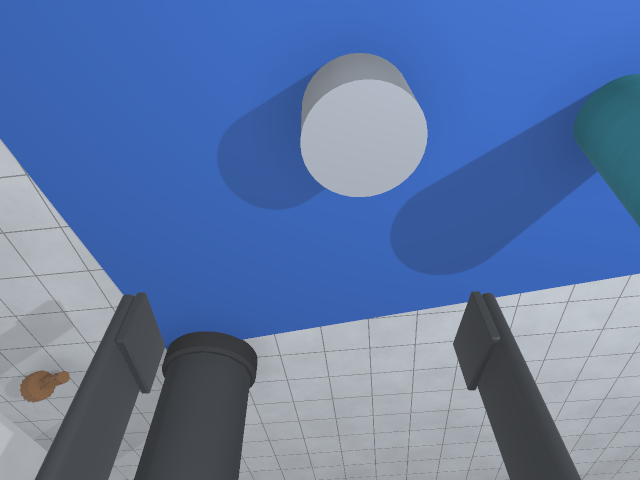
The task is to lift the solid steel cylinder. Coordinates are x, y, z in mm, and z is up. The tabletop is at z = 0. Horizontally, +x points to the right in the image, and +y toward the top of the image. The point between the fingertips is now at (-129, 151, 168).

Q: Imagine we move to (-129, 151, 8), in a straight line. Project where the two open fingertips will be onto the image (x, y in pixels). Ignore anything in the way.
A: (235, 107) and (383, 108)

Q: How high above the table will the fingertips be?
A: 8 mm

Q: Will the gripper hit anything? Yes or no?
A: Yes

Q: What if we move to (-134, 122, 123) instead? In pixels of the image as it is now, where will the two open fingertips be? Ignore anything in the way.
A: (194, 280) and (404, 279)

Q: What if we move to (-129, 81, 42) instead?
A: (242, 235) and (380, 235)
